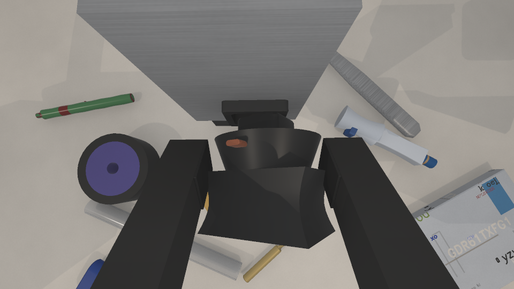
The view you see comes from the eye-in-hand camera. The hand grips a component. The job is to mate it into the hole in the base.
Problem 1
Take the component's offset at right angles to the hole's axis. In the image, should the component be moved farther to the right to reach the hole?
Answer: No

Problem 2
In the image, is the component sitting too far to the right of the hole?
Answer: Yes
